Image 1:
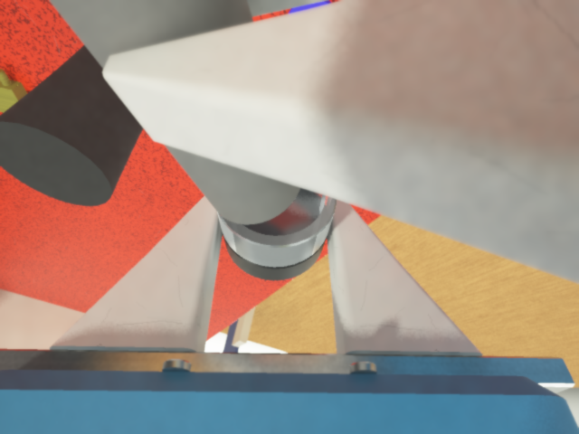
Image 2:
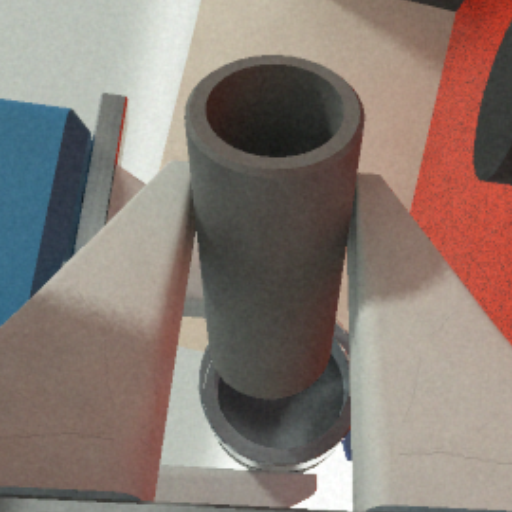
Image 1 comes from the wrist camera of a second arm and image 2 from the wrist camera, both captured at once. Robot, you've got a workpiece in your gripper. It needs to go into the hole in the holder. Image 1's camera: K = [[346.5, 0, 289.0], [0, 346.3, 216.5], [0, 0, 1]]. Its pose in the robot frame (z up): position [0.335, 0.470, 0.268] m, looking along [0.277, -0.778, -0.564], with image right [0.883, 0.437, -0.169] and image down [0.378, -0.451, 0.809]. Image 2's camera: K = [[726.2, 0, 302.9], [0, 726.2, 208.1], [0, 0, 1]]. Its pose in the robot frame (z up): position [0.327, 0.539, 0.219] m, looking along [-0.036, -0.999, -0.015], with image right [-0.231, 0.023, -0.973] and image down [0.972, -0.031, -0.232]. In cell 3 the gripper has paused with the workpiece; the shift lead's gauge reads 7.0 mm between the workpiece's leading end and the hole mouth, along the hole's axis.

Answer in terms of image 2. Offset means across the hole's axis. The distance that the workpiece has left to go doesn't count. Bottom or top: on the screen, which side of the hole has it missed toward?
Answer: top

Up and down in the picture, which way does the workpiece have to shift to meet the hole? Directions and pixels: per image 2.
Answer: Down

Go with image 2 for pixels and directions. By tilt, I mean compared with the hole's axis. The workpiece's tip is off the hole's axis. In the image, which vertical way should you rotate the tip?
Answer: Up

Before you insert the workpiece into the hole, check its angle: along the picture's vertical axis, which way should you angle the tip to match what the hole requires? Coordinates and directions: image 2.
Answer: Up
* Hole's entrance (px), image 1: (276, 191)
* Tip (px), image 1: (255, 182)
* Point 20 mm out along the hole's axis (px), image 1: (278, 136)
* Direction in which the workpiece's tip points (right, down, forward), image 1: [0.22, 0.49, 0.84]
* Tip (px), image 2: (270, 342)
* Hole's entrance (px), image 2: (282, 378)
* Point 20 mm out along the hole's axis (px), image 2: (284, 352)
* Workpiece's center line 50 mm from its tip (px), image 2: (274, 144)
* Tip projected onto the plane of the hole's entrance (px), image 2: (270, 351)
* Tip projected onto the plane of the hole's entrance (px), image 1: (256, 199)

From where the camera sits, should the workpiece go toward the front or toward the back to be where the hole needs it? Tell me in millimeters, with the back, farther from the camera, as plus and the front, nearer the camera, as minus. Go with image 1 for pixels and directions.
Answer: +2.2 mm

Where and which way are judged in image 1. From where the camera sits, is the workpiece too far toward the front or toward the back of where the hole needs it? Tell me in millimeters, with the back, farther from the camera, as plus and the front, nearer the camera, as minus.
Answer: -2.2 mm
